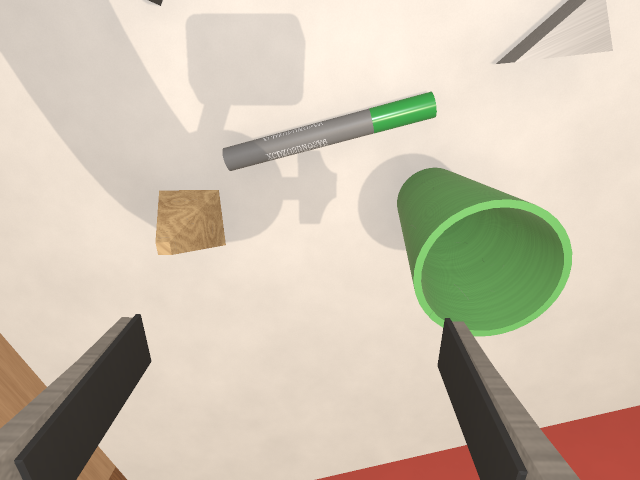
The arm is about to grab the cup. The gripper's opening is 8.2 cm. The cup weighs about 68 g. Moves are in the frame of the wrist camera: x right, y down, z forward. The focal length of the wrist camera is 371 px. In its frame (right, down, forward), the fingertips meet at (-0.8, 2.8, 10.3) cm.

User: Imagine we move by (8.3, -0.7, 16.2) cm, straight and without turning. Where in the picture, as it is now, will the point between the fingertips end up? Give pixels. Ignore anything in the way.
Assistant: (424, 269)

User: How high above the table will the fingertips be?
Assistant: 2.4 cm

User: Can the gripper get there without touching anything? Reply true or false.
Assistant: false

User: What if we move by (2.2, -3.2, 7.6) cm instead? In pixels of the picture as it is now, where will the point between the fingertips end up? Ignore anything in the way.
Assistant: (350, 232)

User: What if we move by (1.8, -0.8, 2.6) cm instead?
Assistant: (350, 297)

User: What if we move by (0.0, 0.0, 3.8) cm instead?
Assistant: (299, 312)

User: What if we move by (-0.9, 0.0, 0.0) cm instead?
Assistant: (258, 340)
